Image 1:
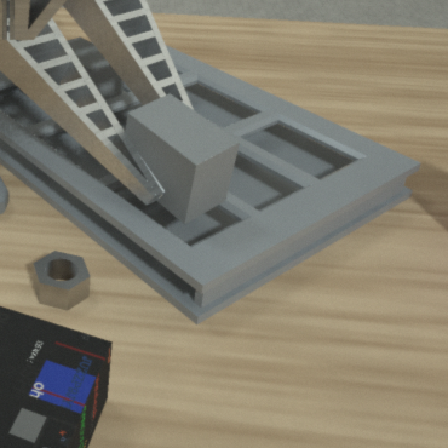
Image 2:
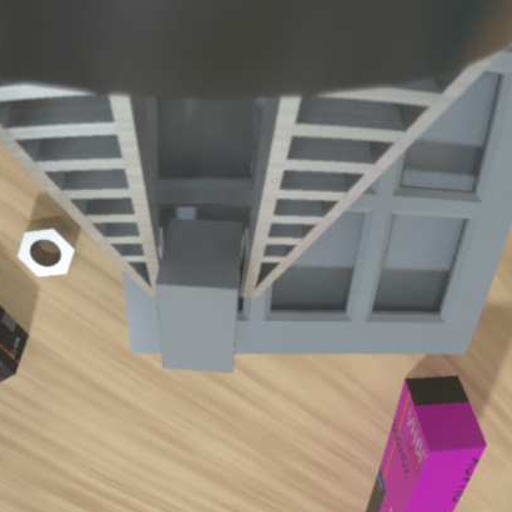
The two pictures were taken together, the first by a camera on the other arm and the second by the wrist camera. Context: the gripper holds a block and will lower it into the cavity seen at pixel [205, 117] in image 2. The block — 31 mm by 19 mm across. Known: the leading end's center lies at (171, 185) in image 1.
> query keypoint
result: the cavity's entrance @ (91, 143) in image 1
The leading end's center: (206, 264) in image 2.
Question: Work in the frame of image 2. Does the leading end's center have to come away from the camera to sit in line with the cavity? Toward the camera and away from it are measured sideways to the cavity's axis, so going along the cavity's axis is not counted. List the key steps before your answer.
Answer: Image 2: leading end at (206, 264), cavity at (205, 117)
Image 1: leading end at (171, 185), cavity at (91, 143)
Let g be the gap along the axis, d the offset away from image 2's camera, and s the offset to the right in image 2
s ≈ 0.4 mm
In image 2 it looks 40.8 mm out along the axis: 0.32 g + 0.95 d = 40.8
In image 1 it looks -12.3 mm out along the axis: 0.86 g - 0.38 d + 0.34 s = -12.3
Solving: g = 3.9 mm, d = 41.6 mm
Answer: No
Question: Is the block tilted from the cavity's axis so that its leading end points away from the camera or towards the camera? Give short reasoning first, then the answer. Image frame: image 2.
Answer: If it were straight, the block would be seen about 33° from end-on
It's seen about 41° from end-on
Its rear end leans 41 - 33 = 8° away from the camera, so its leading end points towards the camera
Answer: Towards
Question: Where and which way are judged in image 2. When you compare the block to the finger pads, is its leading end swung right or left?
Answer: Right
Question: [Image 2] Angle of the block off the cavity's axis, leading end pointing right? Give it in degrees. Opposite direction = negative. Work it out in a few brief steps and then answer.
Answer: Leading end at (206, 264)
20 mm back along its center line: (199, 315)
If it were straight, that would be at (206, 308)
The difference has a component of 7.1 px left
At about 3.96 px/mm, that's 7.1 / 3.96 = 1.8 mm
Its rear end leans asin(1.8 / 20) = 5° that way, so its leading end points right
Answer: 5
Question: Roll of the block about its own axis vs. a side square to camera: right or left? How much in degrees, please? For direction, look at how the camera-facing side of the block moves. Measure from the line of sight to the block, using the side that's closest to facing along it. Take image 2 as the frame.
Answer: Left, 6°
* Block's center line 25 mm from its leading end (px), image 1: (182, 128)
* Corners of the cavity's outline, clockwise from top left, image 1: (37, 133), (86, 116), (148, 155), (97, 175)
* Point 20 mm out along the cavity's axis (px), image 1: (94, 97)
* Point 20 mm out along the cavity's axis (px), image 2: (205, 145)
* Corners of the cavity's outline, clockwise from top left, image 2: (153, 46), (258, 47), (251, 183), (157, 182)
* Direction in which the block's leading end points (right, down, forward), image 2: [0.08, -0.74, 0.66]
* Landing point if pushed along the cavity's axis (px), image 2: (206, 256)
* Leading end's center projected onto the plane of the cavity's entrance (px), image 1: (170, 195)
